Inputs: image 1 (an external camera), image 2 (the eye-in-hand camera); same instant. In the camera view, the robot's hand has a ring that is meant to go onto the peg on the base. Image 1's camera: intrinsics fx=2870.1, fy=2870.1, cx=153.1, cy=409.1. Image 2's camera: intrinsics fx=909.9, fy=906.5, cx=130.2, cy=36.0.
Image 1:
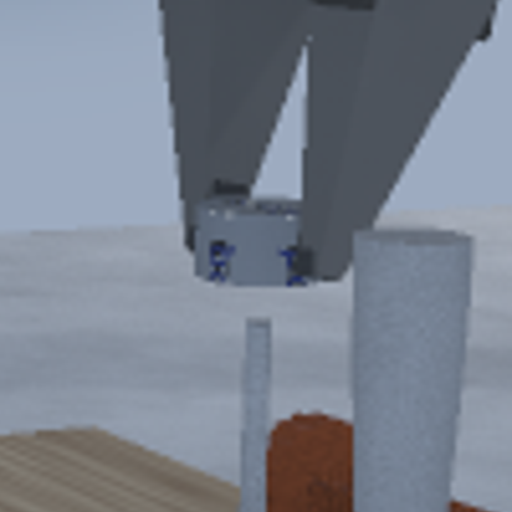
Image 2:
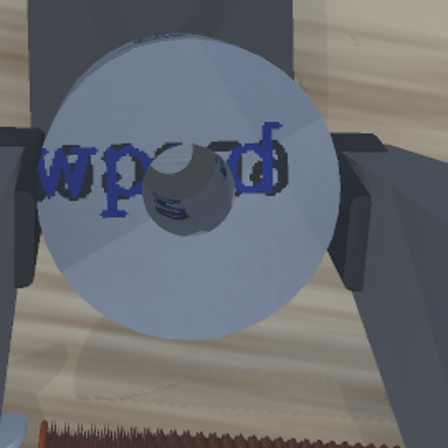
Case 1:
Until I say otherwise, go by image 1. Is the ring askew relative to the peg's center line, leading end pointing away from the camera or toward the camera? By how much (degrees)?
0 degrees
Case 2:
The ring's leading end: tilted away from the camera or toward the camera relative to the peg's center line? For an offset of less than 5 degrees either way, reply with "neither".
neither
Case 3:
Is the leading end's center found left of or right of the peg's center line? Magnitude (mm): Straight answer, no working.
left, 0.4 mm
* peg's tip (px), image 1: (259, 322)
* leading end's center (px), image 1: (258, 276)
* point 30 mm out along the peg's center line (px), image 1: (263, 194)
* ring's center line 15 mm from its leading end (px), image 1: (261, 212)
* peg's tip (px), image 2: (168, 150)
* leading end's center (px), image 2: (176, 161)
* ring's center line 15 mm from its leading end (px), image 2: (187, 187)
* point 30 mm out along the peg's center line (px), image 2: (191, 201)
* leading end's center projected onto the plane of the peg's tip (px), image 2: (170, 146)
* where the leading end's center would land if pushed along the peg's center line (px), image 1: (257, 322)
